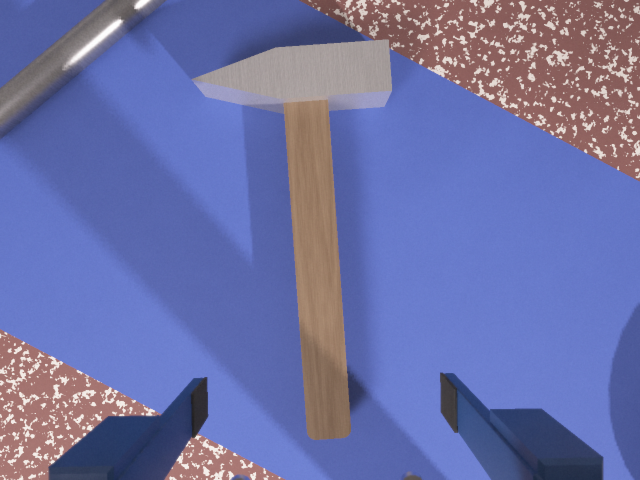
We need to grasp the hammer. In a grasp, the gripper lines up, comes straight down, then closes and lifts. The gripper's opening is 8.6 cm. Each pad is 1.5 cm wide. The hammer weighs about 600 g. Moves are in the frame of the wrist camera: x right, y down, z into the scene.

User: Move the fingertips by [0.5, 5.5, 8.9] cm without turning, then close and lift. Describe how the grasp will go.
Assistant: It swings in the fingers, since they grip too far from its center of mass.

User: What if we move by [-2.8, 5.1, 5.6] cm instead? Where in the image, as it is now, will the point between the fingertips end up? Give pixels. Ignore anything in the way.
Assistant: [267, 451]

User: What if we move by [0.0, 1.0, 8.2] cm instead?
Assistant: [322, 357]

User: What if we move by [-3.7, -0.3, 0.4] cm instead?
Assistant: [225, 381]

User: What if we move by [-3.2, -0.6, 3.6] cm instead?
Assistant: [253, 351]

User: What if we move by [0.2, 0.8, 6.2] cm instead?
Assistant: [325, 364]

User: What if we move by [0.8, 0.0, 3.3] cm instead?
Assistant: [341, 367]

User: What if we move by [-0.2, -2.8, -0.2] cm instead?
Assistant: [317, 318]
